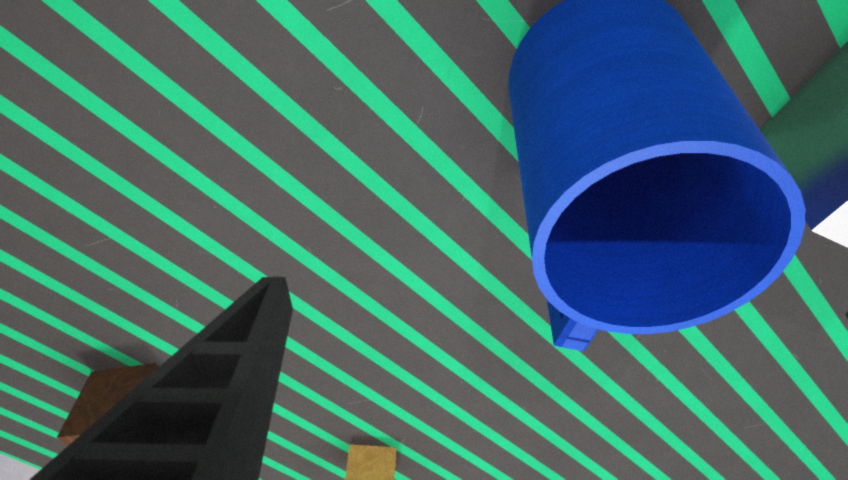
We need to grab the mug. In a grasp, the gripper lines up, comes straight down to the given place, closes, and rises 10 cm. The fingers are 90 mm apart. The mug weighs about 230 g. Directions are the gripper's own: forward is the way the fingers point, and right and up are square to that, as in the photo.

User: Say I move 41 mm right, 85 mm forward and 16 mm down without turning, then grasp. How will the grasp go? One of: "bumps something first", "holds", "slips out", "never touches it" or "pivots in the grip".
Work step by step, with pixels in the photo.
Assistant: Open fingertips: (504, 110) and (832, 109)
Their height above the table: 79 mm
Way in: clear.
The fingers overlap it by 24 mm from their tips.
They meet a corner or a slope.
That's too steep for friction to hold.
Answer: slips out

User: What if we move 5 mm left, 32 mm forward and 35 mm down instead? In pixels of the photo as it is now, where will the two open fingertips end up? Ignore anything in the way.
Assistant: (319, 296) and (701, 300)

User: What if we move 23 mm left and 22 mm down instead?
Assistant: (186, 372) and (669, 379)
